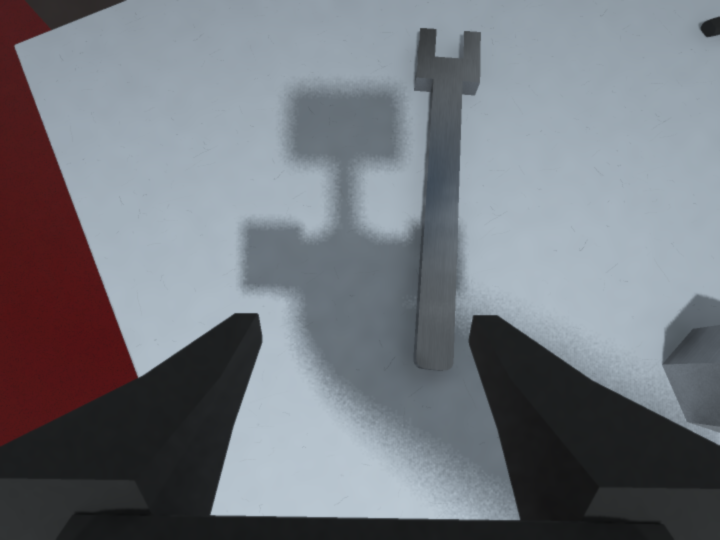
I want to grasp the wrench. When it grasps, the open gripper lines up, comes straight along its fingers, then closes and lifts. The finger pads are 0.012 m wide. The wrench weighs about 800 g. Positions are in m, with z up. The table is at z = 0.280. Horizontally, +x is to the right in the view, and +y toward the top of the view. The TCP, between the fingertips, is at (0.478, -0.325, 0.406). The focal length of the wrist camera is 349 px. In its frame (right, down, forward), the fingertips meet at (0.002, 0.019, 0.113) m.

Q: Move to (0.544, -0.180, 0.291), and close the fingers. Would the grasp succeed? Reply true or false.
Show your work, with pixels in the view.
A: Open fingertips: (406, 154) and (497, 154)
Their height above the table: 0.011 m
Way in: clear.
The fingers overlap it by 0.009 m from their tips.
Width at the pads: 0.024 m
Once gripped, the pads press on it about 5° from head-on.
Weight: about 800 g
Center of mass: (442, 163)
The pads can hold that.
Answer: true
